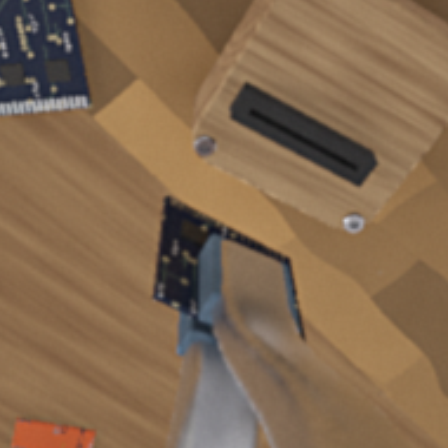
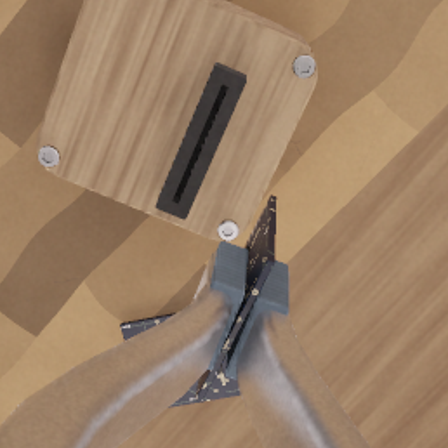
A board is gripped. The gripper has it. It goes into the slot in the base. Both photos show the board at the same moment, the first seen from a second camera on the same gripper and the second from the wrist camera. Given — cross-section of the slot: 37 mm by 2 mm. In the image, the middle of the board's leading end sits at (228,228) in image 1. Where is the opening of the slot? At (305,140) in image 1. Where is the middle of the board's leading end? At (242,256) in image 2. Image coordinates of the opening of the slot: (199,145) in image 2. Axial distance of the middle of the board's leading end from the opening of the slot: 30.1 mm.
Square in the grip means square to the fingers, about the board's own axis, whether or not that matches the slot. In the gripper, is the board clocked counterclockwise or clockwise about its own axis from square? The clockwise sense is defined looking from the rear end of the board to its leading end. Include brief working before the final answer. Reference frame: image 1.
Across its leading end, its midline runs from (164,196) to (288,259)
Square in the fingers, that would run from (162,200) to (291,256)
So it's rolled about 4° clockwise
Answer: clockwise
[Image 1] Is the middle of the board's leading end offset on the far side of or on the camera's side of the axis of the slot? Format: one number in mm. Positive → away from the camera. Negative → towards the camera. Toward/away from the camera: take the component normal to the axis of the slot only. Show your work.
Image 1: leading end at (228,228), slot at (305,140)
Image 2: leading end at (242,256), slot at (199,145)
Let g be the gap along the axis, d the offset away from image 1's camera, and s the offset to the right in image 1
s ≈ -23.7 mm
In image 1 it looks 16.6 mm out along the axis: 0.45 g + 0.88 d + 0.11 s = 16.6
In image 2 it looks 25.2 mm out along the axis: 0.26 g - 0.45 d - 0.85 s = 25.2
Solving: g = 30.4 mm, d = 6.3 mm
Answer: 6.3
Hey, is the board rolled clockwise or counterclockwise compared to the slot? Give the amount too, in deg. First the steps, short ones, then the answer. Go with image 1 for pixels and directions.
Across its leading end, its midline runs from (164,196) to (288,259)
Matched to the slot, that would run from (164,197) to (289,258)
So it's rolled about 1° clockwise
Answer: clockwise, 1°
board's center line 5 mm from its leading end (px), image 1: (228,239)
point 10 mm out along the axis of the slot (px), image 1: (309,157)
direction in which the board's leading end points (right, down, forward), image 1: [-0.04, -0.43, 0.90]
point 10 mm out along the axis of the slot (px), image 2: (197,155)
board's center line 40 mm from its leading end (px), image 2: (233,330)
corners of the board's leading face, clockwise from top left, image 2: (270,194), (276,196), (216,315), (211,312)
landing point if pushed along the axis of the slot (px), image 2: (243,216)
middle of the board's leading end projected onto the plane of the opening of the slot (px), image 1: (226,171)
